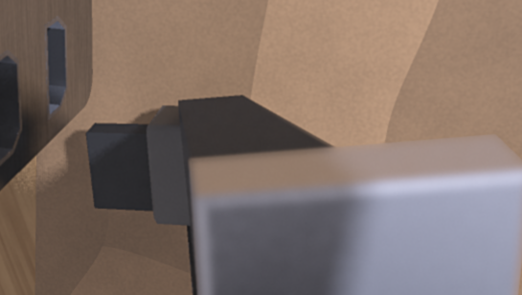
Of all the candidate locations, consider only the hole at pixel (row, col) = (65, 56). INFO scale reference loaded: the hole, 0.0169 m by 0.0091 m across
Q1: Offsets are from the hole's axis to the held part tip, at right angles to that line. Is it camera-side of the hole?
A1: No.

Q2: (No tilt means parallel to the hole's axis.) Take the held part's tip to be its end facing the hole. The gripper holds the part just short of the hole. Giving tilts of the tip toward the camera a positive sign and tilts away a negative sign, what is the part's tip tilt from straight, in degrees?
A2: -2°

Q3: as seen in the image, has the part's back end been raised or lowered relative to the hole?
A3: it's been raised.

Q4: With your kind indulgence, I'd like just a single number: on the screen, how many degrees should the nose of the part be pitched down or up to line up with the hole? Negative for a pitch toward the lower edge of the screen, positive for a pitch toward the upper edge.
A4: +5°

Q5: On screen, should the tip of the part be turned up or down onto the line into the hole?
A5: up

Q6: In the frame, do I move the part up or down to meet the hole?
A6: up

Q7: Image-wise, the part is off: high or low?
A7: Low

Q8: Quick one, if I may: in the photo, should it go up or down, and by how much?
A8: Up, 17.9 mm
